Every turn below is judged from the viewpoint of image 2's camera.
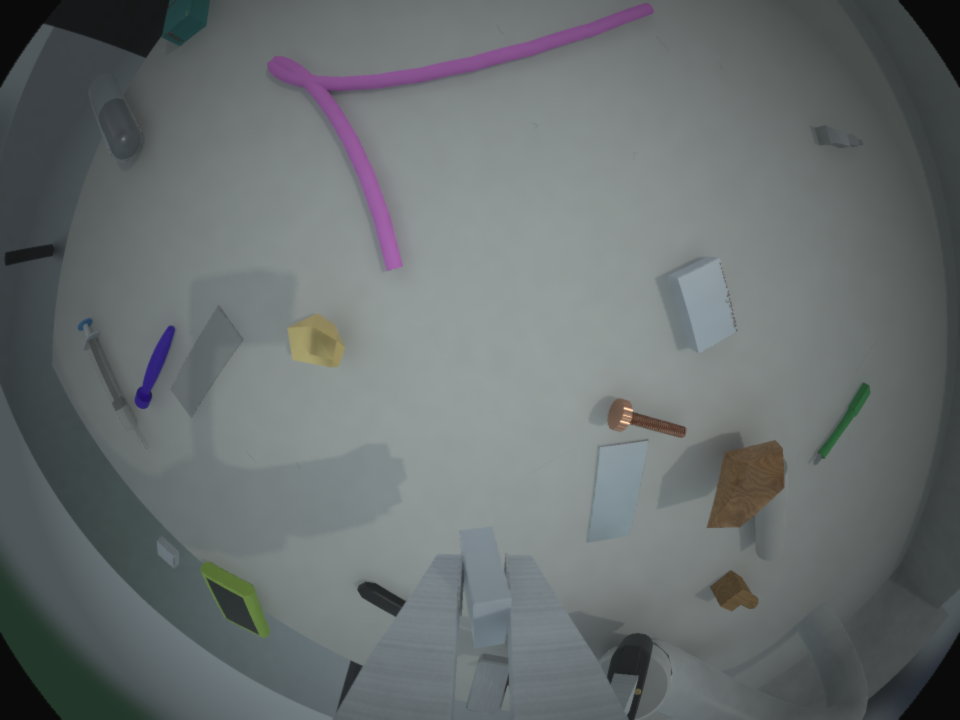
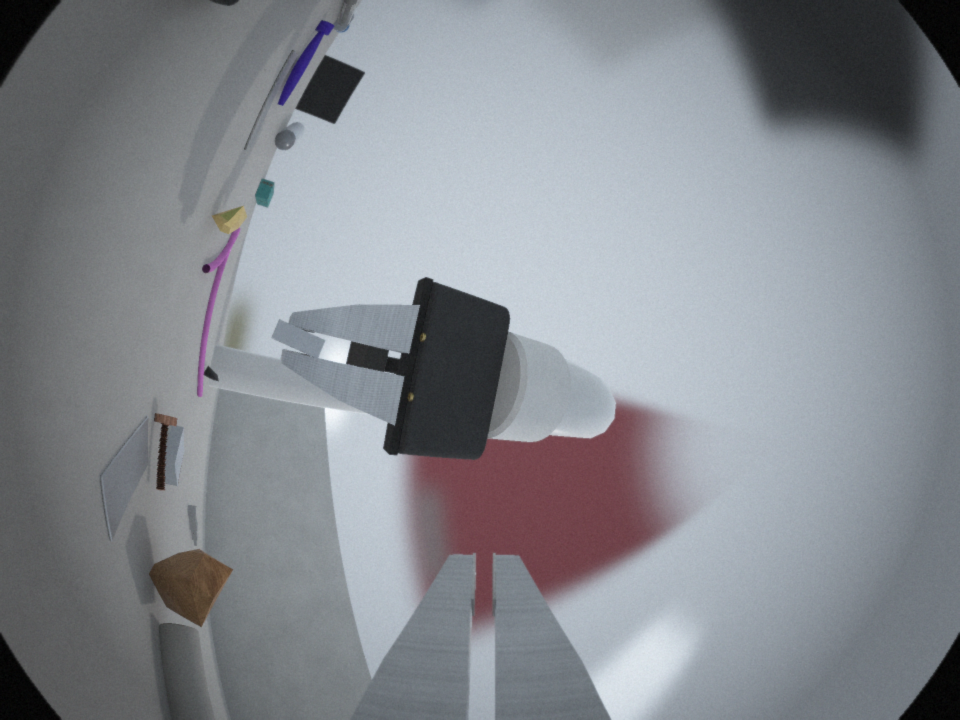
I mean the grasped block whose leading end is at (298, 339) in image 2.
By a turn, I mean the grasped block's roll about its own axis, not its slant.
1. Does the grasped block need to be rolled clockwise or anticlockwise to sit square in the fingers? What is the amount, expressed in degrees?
11 deg anticlockwise
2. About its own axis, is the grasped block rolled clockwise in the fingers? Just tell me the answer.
yes
